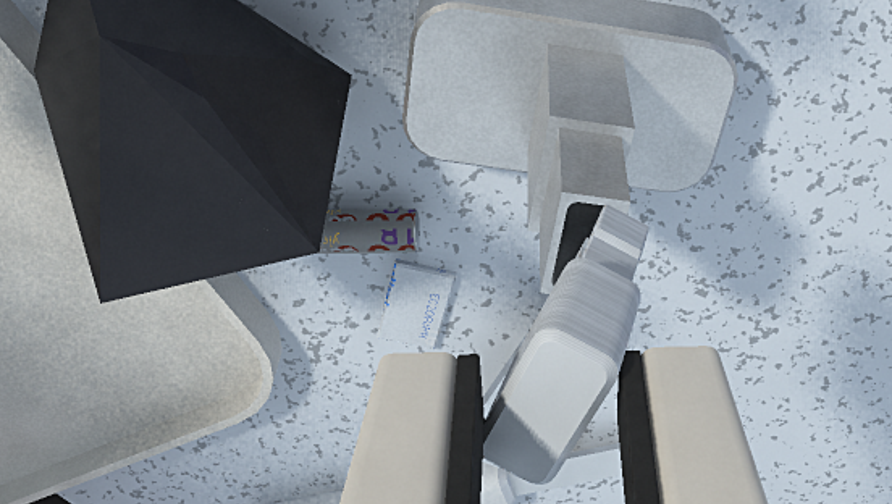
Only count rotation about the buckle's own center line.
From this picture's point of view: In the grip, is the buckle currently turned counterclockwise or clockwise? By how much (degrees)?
26 deg clockwise

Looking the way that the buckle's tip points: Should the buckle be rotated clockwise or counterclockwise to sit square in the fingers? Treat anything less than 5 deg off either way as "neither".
Counterclockwise

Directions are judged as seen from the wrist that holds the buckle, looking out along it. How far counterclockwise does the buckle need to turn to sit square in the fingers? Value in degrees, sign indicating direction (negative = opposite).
26

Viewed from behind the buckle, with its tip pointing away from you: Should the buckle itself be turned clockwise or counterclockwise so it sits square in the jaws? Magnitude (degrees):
26 deg counterclockwise
